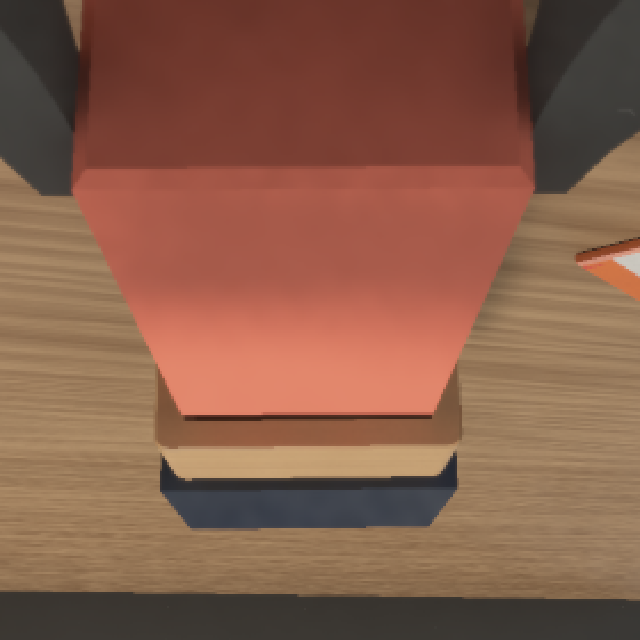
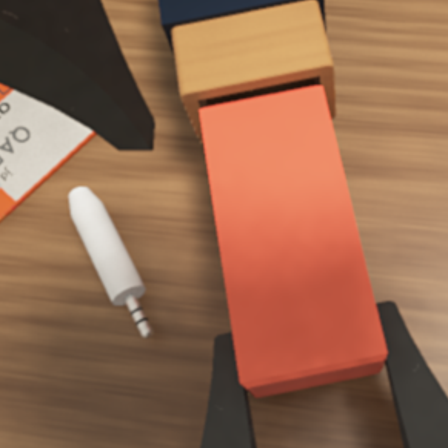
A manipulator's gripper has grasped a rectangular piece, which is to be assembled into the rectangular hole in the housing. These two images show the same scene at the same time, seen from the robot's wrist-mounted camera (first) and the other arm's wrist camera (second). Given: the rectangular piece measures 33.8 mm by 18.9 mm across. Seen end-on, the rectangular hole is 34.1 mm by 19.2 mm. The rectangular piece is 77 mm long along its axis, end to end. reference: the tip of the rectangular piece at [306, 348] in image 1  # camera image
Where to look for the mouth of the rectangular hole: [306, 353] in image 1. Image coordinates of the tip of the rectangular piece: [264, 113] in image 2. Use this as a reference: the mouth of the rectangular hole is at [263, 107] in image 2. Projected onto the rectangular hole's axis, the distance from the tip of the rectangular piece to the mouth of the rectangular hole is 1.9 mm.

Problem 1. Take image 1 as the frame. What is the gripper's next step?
It's lined up and straight, so slide it straight in.
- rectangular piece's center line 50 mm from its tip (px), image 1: [304, 206]
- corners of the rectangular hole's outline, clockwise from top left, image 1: [185, 289], [426, 286], [432, 418], [183, 421]
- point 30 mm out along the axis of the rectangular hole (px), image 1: [305, 282]
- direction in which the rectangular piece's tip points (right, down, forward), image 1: [0.02, 0.27, 0.96]
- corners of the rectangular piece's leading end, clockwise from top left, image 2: [204, 107], [317, 85], [319, 118], [215, 139]
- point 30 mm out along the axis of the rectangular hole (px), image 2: [281, 200]
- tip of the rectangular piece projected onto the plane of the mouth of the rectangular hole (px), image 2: [263, 108]
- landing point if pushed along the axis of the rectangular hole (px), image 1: [306, 352]
